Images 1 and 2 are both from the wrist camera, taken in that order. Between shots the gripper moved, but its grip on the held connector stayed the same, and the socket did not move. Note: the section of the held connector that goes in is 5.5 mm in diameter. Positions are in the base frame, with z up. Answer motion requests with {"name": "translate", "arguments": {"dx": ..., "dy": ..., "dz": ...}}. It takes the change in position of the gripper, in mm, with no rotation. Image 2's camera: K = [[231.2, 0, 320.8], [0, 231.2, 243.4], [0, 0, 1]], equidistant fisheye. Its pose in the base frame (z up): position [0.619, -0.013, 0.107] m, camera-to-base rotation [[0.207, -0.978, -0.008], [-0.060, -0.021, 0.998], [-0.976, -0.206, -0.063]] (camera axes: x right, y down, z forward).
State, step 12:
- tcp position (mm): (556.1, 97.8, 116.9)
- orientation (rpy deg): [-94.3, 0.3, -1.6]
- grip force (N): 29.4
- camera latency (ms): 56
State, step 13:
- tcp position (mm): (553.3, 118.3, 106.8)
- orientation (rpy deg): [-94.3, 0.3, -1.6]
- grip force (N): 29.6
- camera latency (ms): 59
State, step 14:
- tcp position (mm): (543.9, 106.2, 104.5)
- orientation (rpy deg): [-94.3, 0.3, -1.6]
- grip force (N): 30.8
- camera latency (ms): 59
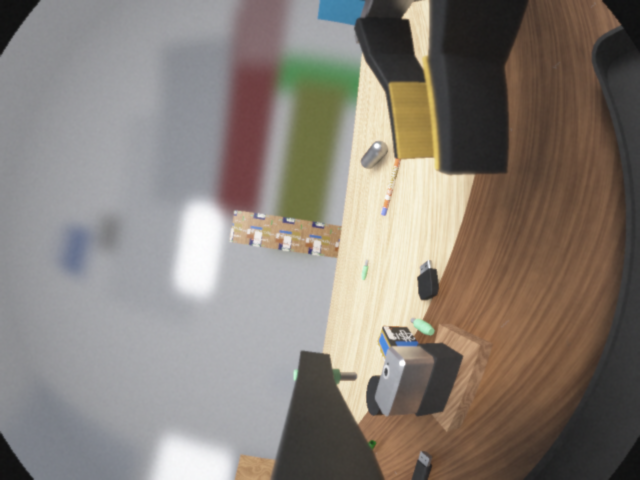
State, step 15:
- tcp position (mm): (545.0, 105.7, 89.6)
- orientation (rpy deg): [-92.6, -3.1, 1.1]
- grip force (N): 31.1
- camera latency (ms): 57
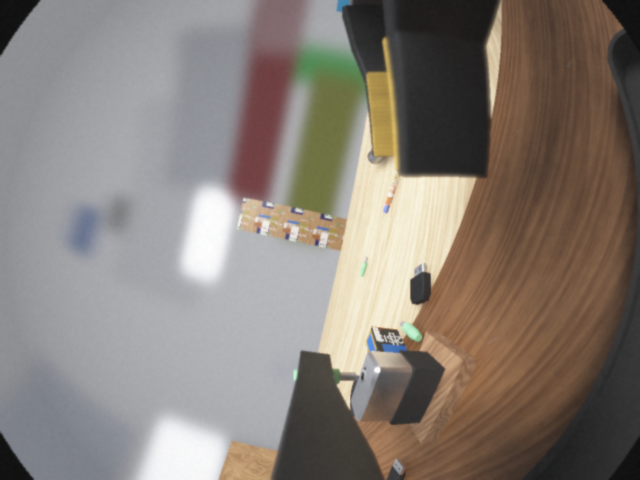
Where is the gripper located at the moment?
(545.0, 105.7, 89.6)
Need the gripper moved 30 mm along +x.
{"name": "translate", "arguments": {"dx": 30.0, "dy": 0.0, "dz": 0.0}}
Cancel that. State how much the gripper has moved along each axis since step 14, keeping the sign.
(1.1, -0.5, -14.9)
